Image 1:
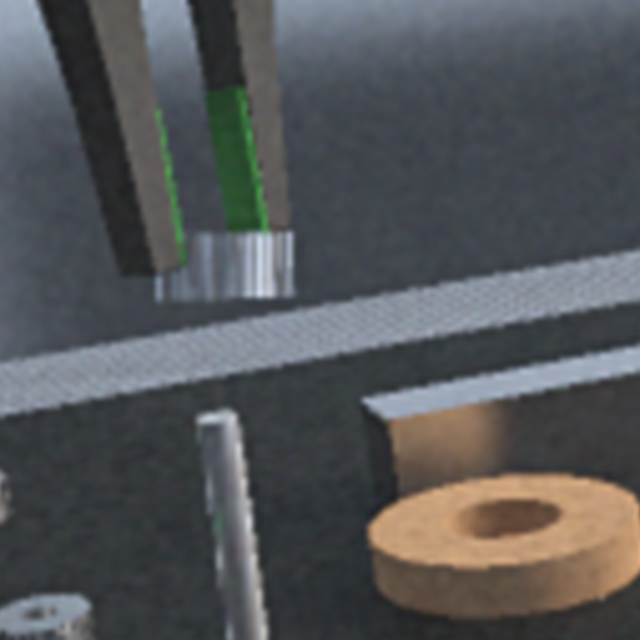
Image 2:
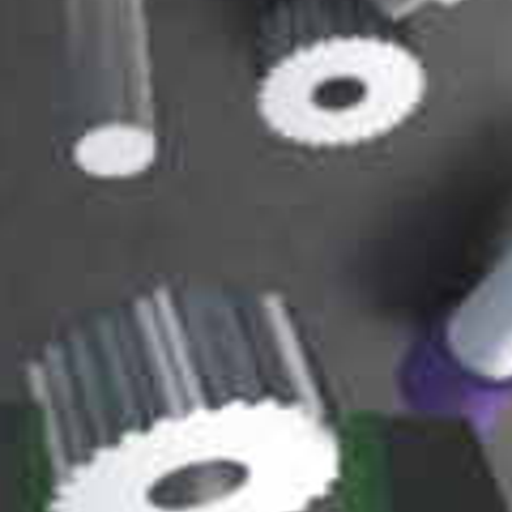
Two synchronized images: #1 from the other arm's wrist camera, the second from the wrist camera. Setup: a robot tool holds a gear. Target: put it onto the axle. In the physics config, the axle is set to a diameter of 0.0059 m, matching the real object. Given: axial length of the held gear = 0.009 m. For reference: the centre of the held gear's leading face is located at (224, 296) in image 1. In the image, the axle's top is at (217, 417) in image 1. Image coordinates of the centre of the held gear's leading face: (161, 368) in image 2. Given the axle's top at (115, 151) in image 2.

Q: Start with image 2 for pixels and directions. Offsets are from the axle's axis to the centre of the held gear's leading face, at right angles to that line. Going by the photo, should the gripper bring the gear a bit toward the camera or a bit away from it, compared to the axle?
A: A bit toward the camera, 2.9 mm.

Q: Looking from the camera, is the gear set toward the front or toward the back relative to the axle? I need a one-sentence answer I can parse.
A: It is set toward the back.

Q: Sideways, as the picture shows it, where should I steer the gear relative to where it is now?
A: Further left

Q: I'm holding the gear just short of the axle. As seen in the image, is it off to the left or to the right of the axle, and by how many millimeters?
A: To the right, 2.1 mm

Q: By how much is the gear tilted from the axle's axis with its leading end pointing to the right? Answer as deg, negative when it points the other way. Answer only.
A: -11
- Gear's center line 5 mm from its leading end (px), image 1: (223, 263)
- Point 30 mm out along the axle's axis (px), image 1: (190, 220)
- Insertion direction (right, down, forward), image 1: [0.13, 0.99, 0.02]
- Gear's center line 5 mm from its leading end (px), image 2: (181, 429)
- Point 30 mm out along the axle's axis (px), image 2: (141, 509)
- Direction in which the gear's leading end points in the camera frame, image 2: [-0.17, -0.76, 0.63]
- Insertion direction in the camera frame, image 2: [0.03, -0.77, 0.63]
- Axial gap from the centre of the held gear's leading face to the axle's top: 17.7 mm
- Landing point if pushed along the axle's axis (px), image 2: (144, 172)
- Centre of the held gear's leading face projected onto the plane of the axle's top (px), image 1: (240, 412)
